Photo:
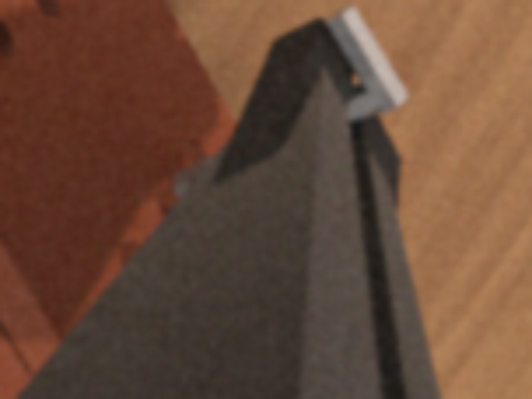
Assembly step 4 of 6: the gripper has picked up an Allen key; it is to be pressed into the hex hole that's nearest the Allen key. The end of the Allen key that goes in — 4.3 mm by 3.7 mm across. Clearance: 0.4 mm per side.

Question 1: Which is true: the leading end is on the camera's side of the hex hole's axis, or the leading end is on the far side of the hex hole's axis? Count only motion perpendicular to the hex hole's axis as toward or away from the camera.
far side
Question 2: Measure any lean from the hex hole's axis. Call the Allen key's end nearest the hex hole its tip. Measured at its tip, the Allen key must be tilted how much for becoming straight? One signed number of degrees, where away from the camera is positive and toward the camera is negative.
-4°
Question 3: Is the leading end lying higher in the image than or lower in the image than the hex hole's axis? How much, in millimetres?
higher, 1.1 mm
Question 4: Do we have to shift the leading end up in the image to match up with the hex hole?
no
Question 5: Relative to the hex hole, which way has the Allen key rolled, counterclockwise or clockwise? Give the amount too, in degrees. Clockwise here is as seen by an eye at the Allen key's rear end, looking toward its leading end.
Unclear from this view: probably between 24 degrees clockwise and 22 degrees counterclockwise. A closer look or another angle would help.
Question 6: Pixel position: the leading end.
(181, 188)
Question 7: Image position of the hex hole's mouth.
(168, 203)
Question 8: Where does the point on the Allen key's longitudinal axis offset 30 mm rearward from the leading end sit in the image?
(379, 91)
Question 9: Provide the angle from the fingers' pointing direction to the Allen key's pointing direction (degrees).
79 degrees
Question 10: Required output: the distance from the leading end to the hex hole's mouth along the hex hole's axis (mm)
0.3 mm
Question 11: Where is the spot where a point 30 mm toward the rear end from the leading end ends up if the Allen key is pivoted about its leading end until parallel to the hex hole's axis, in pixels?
(387, 95)
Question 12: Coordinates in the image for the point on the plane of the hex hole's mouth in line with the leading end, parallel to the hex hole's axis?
(179, 189)
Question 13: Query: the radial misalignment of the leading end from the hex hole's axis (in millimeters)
3.9 mm
